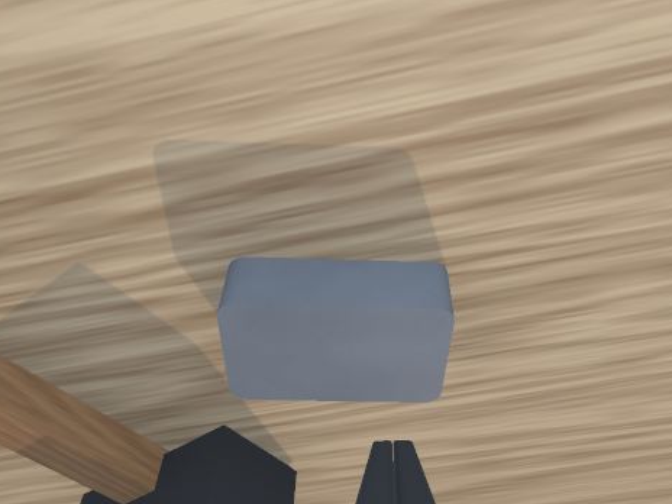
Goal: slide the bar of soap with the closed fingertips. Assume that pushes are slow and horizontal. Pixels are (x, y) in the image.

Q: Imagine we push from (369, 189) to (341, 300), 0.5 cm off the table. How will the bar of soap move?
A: It slides along with almost no turn.

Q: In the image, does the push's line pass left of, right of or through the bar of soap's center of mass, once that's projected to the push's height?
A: Through it

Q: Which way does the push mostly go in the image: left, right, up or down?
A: down
